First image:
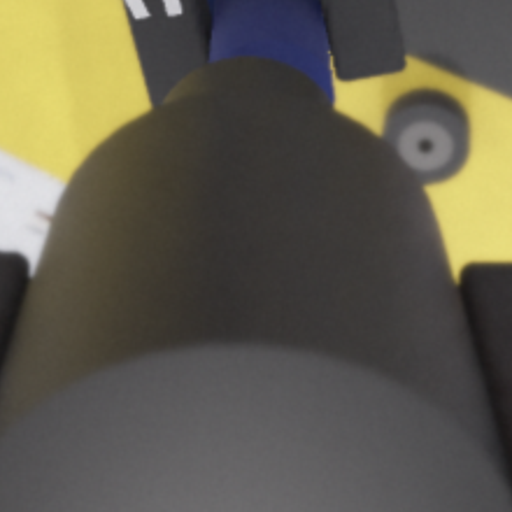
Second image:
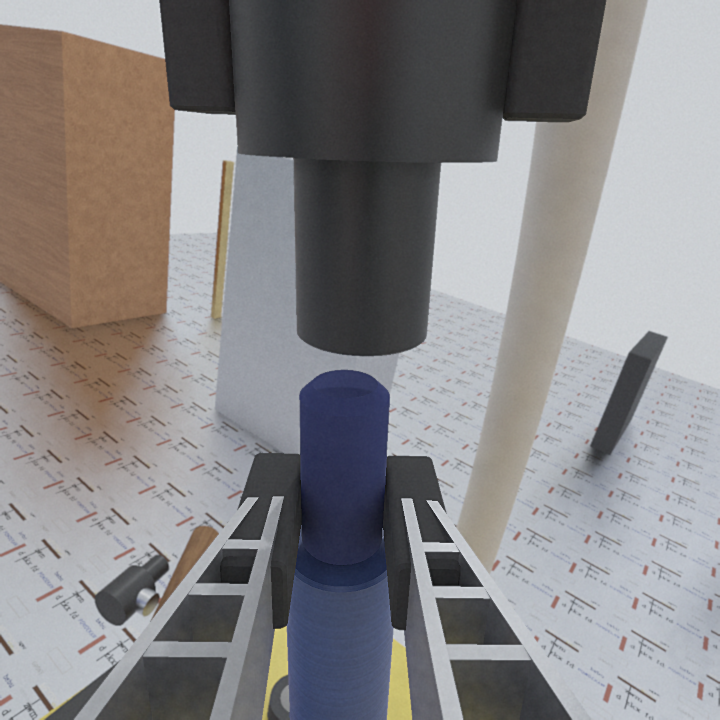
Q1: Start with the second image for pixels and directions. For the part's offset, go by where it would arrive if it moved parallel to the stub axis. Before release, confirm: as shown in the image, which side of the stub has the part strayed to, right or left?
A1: Right

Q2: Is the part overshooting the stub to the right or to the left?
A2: right

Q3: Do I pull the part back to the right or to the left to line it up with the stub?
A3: left
